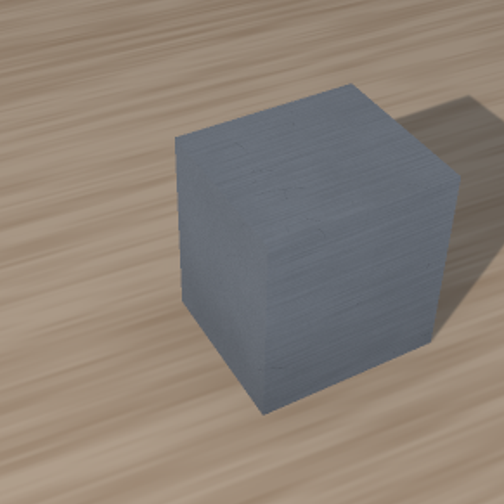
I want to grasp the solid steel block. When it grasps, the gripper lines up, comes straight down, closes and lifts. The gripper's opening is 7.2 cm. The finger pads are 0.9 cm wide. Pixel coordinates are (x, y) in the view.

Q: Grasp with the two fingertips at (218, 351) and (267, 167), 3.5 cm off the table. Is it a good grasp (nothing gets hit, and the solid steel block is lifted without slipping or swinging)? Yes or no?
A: No
